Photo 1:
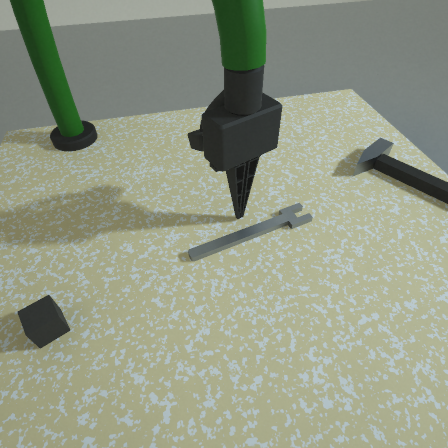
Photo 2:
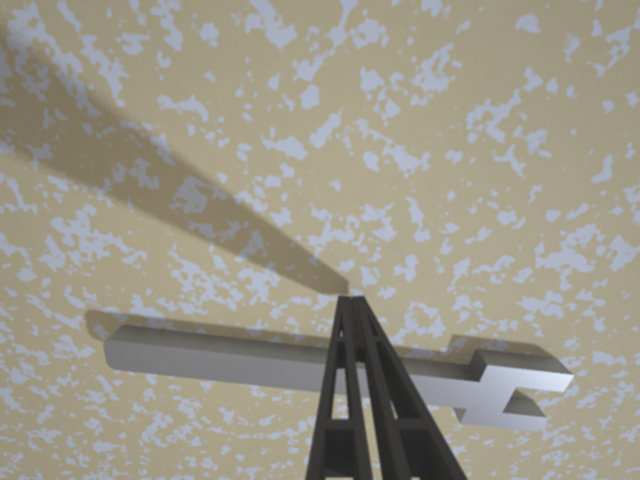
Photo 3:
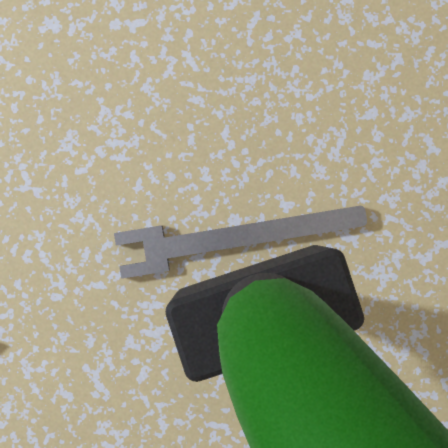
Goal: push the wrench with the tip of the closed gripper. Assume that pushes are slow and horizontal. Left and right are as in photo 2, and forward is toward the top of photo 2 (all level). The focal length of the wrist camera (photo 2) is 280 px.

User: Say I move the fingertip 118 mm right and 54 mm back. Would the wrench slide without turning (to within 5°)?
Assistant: No

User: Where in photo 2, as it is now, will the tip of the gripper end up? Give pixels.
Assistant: [596, 400]

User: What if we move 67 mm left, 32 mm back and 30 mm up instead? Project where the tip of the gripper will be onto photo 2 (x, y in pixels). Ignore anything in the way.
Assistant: [163, 426]

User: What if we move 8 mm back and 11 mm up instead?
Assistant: [352, 335]

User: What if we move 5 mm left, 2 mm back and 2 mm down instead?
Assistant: [338, 303]
